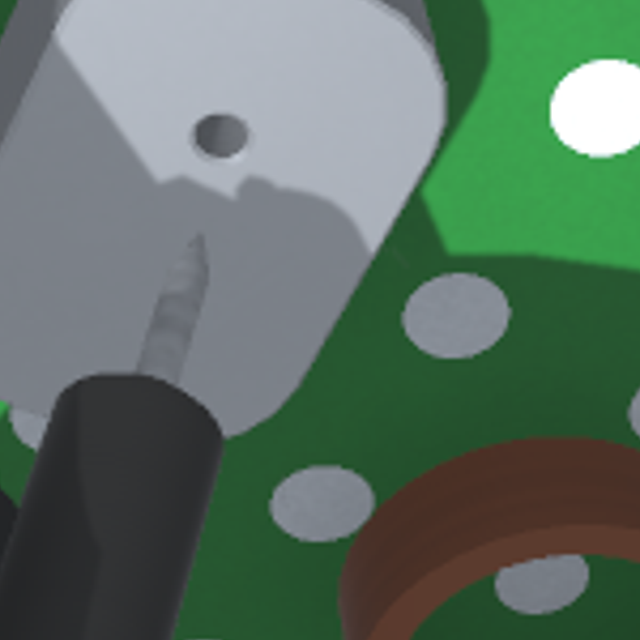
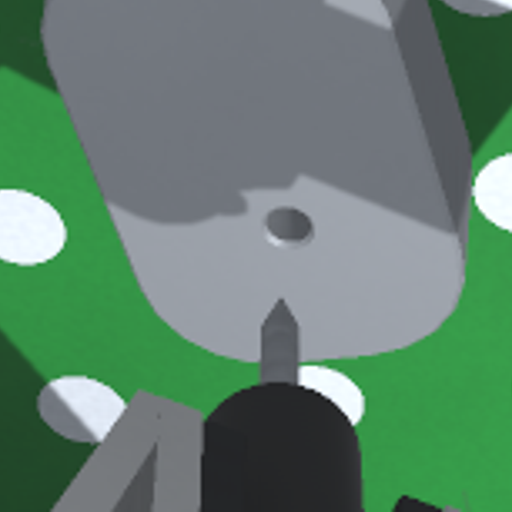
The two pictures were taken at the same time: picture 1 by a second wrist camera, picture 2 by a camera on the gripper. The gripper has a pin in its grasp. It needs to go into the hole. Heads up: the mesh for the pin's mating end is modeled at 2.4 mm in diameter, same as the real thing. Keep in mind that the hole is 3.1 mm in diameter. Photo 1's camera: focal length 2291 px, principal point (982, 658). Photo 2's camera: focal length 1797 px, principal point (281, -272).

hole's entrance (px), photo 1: (222, 139)
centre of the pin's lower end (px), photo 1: (201, 235)
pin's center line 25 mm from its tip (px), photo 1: (103, 547)
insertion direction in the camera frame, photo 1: [-0.30, -0.70, 0.65]
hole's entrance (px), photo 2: (287, 228)
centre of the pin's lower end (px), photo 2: (280, 300)
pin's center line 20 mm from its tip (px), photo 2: (277, 495)
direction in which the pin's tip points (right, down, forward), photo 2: [0.01, -0.21, 0.98]
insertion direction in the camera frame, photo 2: [0.14, -0.45, 0.88]
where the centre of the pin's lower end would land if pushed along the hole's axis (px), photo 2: (299, 206)
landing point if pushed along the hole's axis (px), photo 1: (189, 153)

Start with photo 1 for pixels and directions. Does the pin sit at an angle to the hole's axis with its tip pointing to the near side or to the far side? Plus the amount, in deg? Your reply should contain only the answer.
near side, 6°

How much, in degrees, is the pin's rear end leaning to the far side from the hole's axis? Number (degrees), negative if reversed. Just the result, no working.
6

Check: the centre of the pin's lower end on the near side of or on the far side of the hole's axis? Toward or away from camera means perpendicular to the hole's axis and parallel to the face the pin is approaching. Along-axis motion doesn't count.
far side

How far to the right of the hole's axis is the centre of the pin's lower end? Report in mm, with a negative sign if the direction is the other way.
-2.0

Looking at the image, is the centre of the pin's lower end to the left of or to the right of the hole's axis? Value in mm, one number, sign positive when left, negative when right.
2.0

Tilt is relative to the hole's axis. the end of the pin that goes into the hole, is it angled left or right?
right

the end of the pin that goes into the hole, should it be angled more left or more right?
left

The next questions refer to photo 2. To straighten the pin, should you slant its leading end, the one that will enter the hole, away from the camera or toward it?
toward

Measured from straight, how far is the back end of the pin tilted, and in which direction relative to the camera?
16°, toward the camera
